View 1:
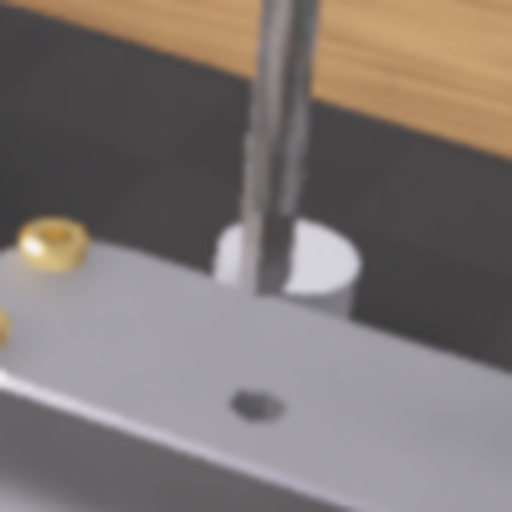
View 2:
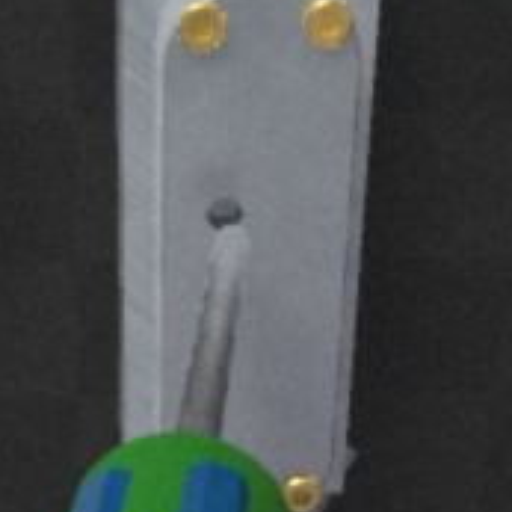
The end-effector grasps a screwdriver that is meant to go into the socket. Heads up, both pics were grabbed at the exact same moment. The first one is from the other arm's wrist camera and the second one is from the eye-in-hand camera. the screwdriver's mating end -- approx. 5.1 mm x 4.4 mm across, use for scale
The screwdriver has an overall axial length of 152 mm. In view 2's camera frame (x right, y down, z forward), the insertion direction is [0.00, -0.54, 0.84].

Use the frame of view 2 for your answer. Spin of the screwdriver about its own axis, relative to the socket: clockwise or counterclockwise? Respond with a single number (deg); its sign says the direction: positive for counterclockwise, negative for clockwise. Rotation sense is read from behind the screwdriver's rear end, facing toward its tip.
0

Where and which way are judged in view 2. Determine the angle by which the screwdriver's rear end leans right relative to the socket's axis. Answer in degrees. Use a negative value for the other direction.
-9

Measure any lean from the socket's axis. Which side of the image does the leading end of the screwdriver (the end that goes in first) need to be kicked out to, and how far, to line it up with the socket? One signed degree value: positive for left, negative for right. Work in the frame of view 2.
9°

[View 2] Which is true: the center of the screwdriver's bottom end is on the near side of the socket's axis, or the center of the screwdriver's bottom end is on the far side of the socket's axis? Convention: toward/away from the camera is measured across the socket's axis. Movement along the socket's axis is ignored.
near side
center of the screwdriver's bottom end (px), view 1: x=264, y=283
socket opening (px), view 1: x=257, y=406
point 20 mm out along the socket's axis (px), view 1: x=286, y=226
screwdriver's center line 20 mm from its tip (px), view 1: x=280, y=109
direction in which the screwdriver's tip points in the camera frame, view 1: [0.02, 0.75, 0.66]
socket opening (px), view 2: x=224, y=215
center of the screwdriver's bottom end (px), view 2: x=233, y=238
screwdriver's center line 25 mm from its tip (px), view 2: x=221, y=304
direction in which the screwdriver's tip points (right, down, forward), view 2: [0.16, -0.54, 0.83]
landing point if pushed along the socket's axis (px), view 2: x=224, y=207
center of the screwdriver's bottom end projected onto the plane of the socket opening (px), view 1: x=245, y=402

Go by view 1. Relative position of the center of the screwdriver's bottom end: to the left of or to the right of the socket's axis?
left

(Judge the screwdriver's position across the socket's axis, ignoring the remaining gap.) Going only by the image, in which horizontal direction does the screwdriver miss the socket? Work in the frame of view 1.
Leftward

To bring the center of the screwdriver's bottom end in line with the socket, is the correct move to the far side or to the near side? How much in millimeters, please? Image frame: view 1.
near side, 0.3 mm

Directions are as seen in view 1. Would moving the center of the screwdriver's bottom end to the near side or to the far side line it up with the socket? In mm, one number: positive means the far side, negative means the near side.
-0.3
